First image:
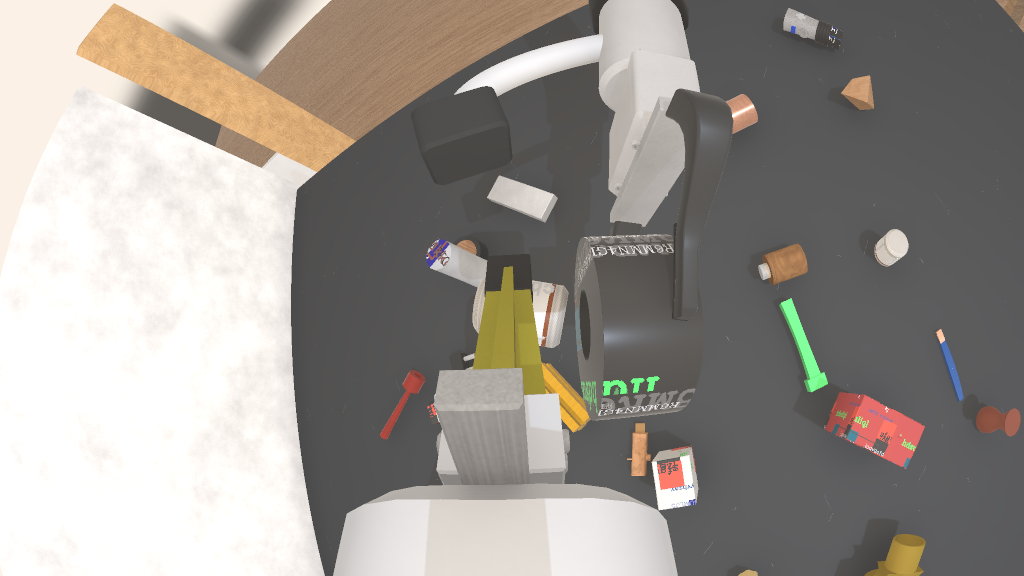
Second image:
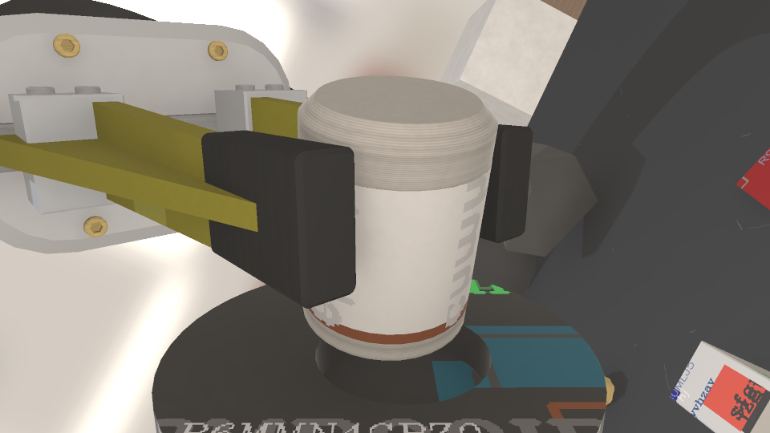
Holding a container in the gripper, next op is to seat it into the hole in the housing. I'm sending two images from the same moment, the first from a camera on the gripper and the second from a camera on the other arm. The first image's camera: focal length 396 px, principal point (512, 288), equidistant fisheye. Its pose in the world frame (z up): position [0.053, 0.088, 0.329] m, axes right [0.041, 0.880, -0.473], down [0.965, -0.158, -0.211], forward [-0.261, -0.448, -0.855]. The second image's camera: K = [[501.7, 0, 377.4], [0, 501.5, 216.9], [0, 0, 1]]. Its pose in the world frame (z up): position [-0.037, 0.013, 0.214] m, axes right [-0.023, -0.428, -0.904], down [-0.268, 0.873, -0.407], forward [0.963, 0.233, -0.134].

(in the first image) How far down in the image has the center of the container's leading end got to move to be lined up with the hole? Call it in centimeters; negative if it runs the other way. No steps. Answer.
0.29
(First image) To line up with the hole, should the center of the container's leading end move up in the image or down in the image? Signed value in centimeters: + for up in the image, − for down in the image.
-0.29
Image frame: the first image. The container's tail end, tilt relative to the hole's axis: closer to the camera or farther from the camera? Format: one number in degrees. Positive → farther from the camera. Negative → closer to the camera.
5
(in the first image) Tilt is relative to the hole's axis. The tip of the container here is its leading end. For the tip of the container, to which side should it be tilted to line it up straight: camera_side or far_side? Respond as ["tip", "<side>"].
["tip", "far_side"]
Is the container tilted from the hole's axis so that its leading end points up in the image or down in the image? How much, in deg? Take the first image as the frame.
down, 13°
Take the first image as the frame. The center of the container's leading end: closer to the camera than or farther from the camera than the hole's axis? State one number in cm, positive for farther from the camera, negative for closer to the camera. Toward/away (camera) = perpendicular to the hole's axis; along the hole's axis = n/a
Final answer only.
-0.25
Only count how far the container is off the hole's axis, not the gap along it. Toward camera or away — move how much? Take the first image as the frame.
2.5 mm away from the camera.
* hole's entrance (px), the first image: (584, 325)
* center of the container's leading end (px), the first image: (564, 318)
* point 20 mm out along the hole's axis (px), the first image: (529, 328)
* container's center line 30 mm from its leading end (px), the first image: (482, 303)
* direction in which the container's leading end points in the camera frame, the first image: [0.98, 0.17, -0.14]
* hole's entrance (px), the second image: (402, 350)
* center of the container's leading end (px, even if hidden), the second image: (383, 312)
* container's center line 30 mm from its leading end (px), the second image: (398, 104)
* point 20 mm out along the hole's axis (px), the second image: (404, 222)
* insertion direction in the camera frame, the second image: [0.00, 0.96, 0.27]
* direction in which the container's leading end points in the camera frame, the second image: [-0.05, 0.87, 0.49]
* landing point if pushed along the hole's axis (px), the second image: (383, 359)
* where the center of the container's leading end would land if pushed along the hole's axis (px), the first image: (585, 316)
